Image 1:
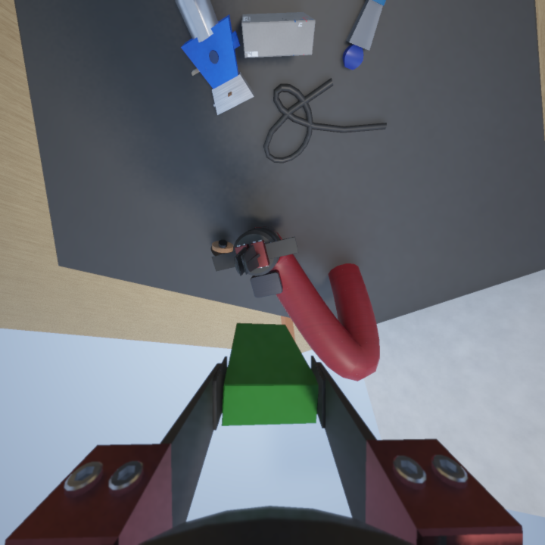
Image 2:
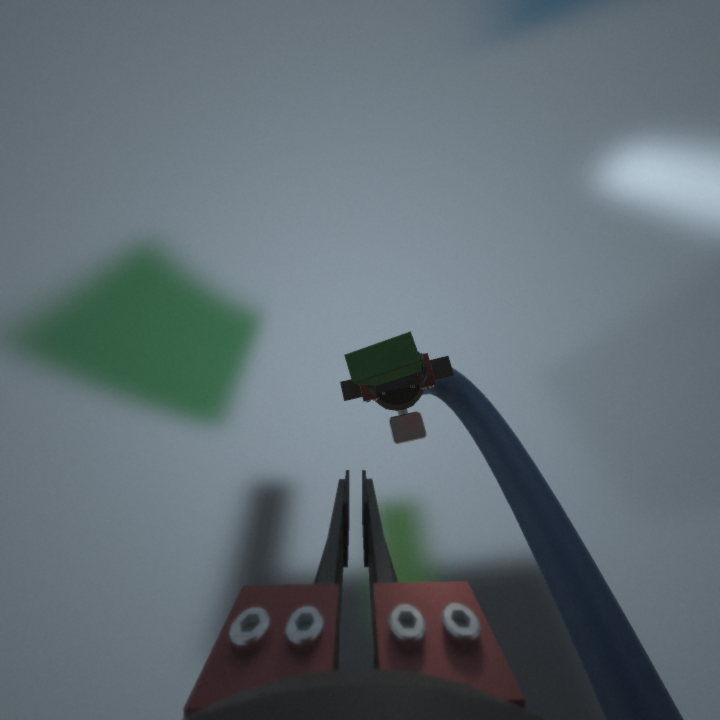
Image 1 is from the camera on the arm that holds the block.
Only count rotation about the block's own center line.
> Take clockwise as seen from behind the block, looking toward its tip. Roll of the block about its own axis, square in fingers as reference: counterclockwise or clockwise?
clockwise
